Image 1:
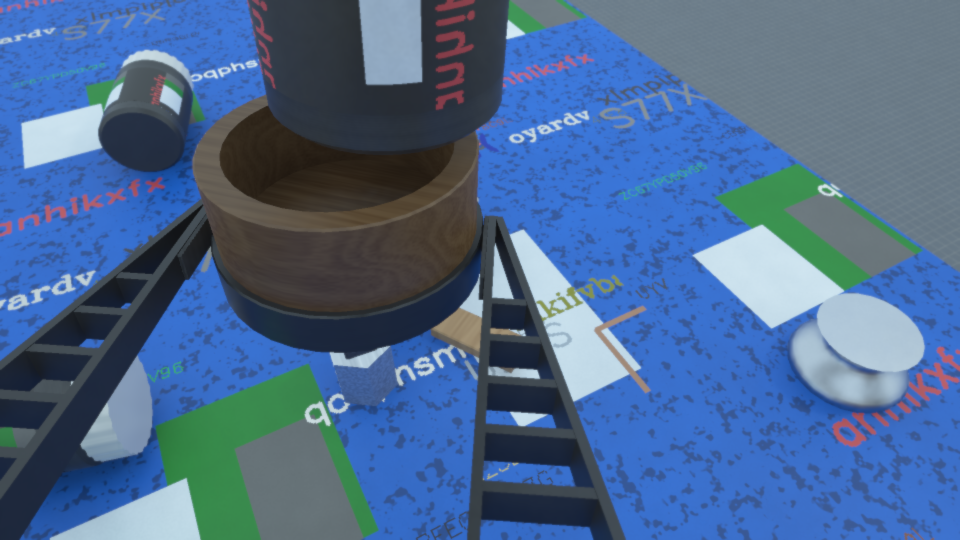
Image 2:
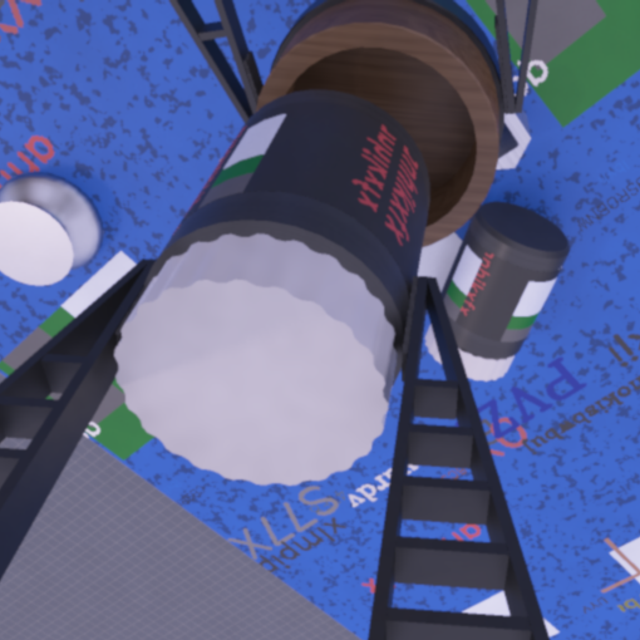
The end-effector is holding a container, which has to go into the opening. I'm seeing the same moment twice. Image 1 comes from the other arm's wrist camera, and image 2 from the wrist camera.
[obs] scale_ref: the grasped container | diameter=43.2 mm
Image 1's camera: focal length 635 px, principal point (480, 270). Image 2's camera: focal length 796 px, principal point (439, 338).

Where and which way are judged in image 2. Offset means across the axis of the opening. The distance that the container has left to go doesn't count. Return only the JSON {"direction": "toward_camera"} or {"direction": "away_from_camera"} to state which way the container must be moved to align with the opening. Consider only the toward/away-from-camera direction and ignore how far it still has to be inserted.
{"direction": "toward_camera"}
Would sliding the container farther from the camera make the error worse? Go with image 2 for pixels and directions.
Yes
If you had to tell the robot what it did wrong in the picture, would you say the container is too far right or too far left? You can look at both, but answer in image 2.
I'd say it's too far left.
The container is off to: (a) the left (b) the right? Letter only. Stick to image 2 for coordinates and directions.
a
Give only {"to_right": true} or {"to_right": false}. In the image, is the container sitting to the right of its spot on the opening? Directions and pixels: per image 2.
{"to_right": false}
